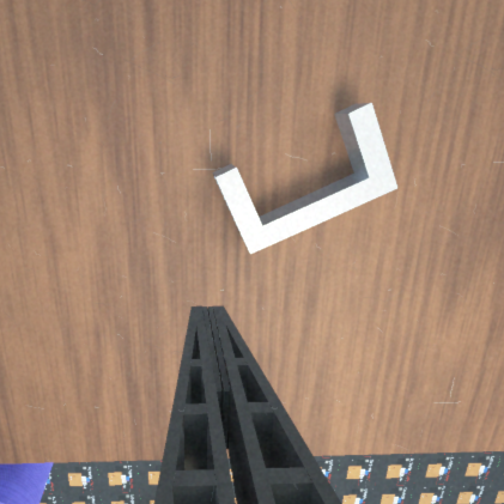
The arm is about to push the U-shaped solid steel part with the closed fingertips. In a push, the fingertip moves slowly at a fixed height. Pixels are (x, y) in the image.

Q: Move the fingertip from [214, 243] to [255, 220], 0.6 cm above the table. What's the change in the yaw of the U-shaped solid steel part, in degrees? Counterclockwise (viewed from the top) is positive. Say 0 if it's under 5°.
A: 0
